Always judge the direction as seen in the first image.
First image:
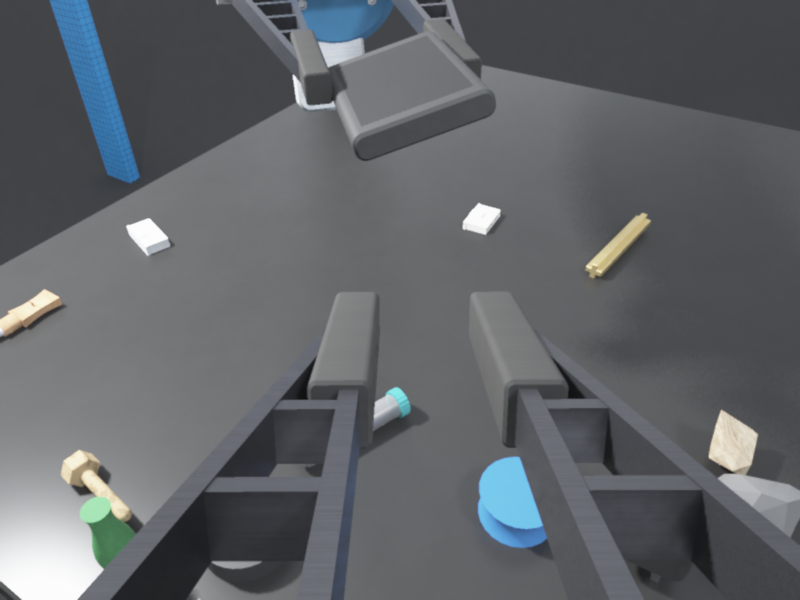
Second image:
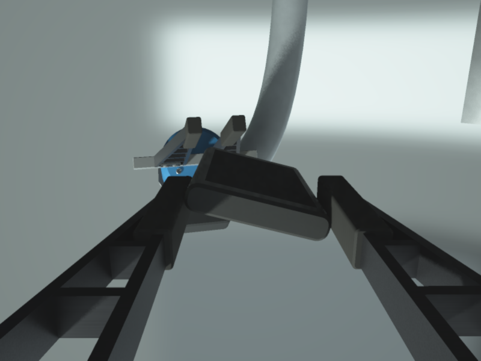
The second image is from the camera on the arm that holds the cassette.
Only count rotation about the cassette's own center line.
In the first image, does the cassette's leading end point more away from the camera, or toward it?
Toward

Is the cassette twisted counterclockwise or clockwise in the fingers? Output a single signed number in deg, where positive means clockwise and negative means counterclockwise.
-14
